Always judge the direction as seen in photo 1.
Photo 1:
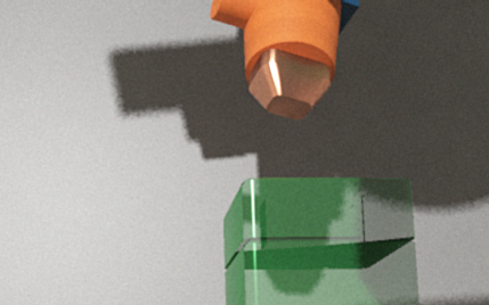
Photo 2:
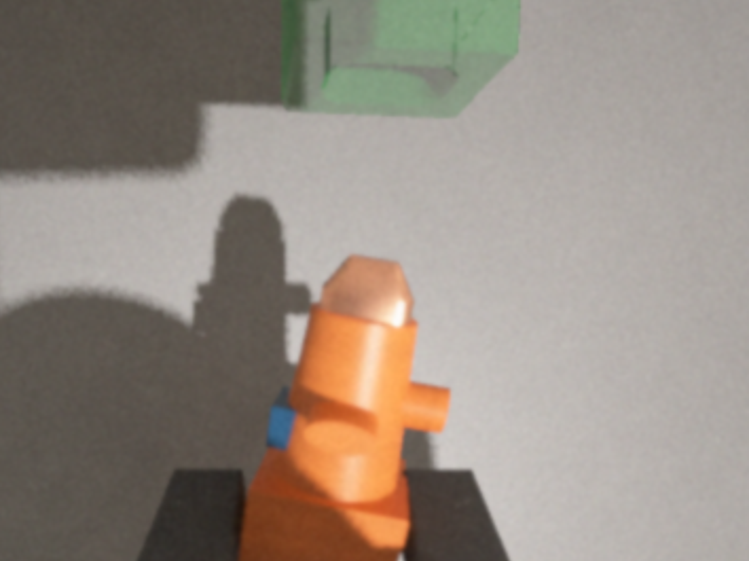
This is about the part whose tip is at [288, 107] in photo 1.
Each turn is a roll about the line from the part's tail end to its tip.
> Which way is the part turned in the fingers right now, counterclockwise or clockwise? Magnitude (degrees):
6.1 degrees clockwise
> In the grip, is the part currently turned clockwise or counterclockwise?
clockwise
